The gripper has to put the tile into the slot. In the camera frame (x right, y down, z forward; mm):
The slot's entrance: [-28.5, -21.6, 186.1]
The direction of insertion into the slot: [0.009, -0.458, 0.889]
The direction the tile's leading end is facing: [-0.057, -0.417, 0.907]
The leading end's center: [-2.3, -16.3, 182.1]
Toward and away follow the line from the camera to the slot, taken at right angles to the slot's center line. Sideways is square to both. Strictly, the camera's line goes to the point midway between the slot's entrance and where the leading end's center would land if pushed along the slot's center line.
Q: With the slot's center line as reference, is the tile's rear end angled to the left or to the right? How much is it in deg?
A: 3 deg right
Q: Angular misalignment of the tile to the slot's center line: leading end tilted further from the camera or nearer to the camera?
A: Further
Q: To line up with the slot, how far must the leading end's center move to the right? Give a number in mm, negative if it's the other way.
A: -26.2
